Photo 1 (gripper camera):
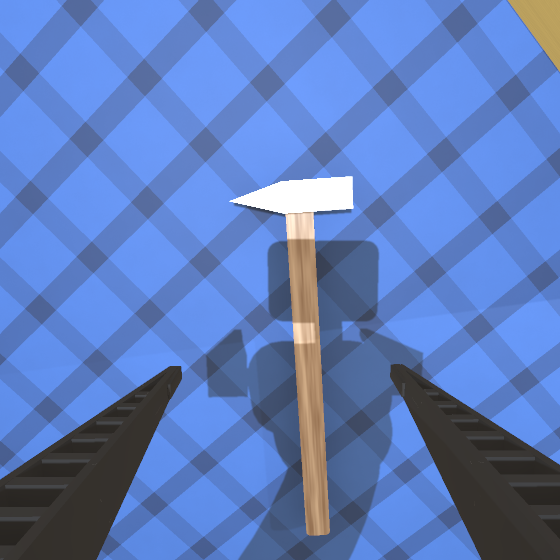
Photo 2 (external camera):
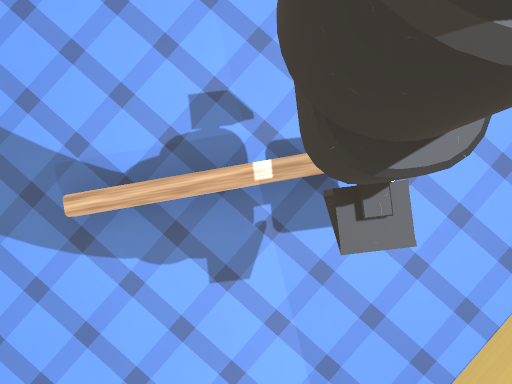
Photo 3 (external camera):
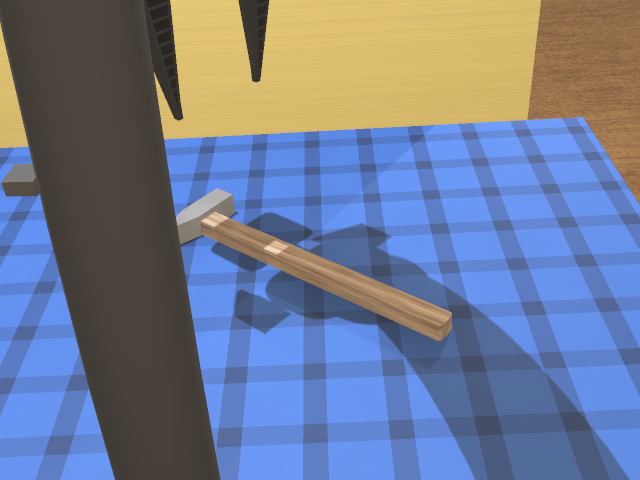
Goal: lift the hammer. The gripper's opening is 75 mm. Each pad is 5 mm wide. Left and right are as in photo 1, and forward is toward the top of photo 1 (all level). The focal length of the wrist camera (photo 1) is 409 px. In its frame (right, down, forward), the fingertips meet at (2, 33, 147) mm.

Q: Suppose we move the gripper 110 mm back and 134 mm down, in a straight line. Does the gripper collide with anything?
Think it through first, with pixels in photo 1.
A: Path of the gripper's tip: (285, 371) to (284, 434)
Height above the table: 148 mm to 14 mm
Nothing is in the way.
Answer: No.

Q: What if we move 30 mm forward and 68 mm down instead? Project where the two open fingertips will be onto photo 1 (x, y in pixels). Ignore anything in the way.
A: (211, 261) and (359, 260)

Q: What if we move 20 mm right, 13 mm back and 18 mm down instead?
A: (243, 384) and (427, 383)

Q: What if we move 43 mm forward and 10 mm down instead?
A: (183, 251) and (389, 248)

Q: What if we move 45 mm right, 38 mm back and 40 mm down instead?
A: (301, 412) and (460, 410)
